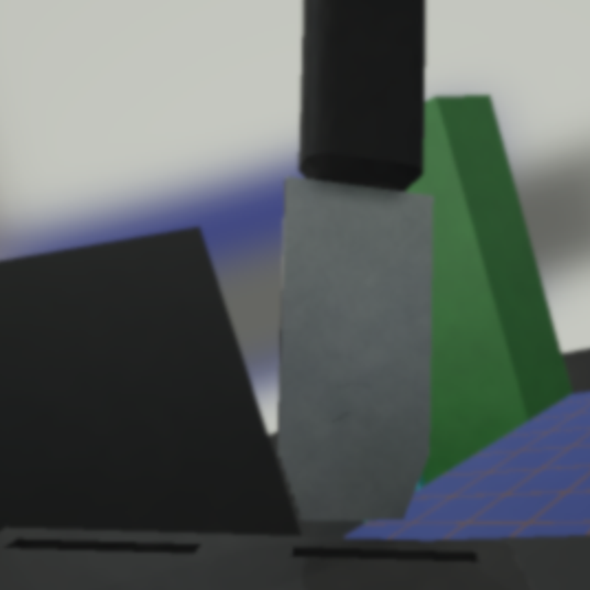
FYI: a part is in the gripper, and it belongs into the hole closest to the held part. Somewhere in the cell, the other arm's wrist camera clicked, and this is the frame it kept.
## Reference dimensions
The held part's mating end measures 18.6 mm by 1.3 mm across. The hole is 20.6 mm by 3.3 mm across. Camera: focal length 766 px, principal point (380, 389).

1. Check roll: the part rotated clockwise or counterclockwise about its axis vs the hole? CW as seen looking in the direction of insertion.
counterclockwise

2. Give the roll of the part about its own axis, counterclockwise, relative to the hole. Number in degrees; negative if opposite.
18.1

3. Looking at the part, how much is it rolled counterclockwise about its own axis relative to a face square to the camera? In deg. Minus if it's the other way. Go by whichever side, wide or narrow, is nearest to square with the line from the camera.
16.6

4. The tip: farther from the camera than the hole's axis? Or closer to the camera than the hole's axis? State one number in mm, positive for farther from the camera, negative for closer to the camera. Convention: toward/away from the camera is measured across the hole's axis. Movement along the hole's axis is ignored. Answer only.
6.5

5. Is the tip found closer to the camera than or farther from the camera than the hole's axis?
farther

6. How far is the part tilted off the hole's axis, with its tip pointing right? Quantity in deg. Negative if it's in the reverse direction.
0.6

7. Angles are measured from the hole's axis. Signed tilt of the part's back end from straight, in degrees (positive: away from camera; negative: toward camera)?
+11.3°

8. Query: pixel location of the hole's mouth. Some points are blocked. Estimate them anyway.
(385, 554)

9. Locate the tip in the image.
(353, 520)

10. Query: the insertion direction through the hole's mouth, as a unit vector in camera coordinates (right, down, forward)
[-0.03, 0.99, 0.12]

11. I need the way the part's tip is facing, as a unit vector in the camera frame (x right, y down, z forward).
[-0.02, 1.00, -0.08]

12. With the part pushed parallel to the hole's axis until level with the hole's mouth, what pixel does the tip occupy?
(353, 535)

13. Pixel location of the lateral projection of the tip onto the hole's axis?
(385, 538)

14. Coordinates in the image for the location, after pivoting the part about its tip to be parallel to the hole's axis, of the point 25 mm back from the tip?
(359, 307)
